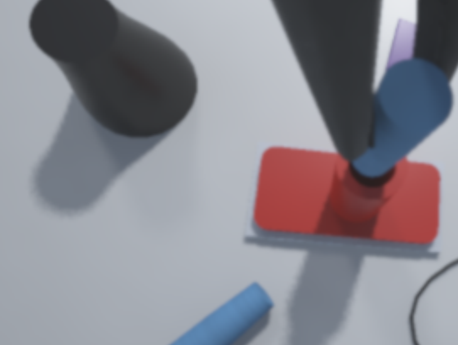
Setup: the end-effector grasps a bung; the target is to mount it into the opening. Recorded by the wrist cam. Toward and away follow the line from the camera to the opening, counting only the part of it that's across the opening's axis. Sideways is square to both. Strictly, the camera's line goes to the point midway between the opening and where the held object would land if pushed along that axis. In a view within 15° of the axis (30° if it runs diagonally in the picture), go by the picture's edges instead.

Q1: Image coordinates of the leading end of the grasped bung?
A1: x=371, y=156
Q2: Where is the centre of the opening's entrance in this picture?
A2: x=372, y=164
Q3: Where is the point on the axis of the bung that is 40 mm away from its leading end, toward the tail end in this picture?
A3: x=413, y=100
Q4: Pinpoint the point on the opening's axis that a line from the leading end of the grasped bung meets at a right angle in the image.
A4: x=374, y=160
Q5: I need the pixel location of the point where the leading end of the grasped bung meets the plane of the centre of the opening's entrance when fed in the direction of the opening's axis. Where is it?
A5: x=369, y=160
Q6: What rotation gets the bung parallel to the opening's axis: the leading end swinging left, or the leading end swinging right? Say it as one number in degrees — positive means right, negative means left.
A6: 4
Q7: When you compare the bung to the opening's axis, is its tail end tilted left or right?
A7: right
